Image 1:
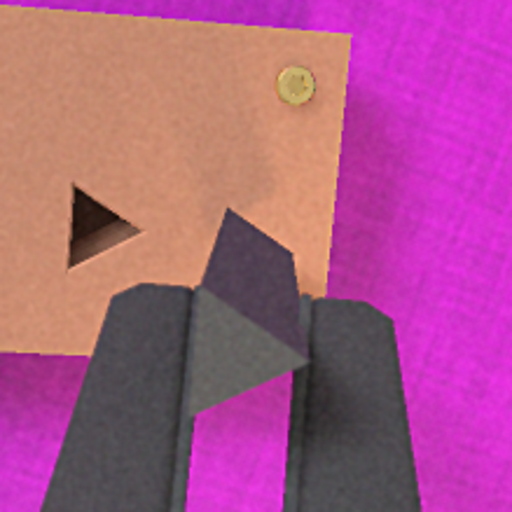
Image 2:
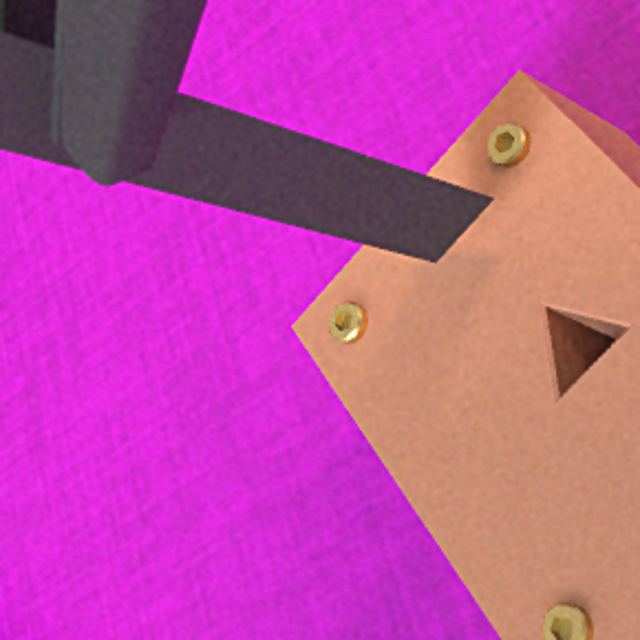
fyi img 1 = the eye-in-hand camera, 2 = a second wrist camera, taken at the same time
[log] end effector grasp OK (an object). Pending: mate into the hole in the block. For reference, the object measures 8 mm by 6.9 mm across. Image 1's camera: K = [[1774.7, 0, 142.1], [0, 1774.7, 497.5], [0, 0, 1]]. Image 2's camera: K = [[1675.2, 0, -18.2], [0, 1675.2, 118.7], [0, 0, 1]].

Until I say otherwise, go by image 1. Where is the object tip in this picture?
(246, 249)
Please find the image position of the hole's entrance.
(95, 229)
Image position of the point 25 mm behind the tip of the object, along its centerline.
(243, 273)
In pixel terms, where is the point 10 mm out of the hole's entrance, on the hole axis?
(110, 239)
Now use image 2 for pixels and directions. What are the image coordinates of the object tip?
(448, 214)
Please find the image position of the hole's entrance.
(575, 342)
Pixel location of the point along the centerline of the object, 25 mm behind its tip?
(300, 168)
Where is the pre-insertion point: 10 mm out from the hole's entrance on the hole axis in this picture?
(507, 311)
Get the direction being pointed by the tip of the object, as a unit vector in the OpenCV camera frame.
[0.67, 0.19, 0.72]
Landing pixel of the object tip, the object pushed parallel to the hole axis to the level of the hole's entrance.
(489, 234)
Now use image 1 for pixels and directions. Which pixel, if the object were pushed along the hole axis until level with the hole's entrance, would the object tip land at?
(233, 242)
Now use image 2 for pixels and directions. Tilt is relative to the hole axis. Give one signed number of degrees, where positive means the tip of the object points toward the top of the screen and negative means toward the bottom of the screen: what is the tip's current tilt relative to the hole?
5
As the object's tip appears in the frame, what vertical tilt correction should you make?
Tip tilted down
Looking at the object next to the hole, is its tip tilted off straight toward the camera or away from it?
Its tip is tilted off away from the camera.
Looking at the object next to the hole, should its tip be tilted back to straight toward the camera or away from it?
Its tip should be tilted back toward the camera.
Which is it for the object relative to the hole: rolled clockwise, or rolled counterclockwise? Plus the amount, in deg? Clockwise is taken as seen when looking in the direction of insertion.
0°
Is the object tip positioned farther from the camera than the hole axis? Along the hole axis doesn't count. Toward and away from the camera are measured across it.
Yes
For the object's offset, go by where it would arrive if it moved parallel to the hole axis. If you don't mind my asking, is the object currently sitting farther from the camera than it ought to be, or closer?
farther
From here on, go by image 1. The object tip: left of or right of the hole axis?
Right
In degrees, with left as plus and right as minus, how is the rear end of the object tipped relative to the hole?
+13°
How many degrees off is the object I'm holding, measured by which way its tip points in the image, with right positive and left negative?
13°
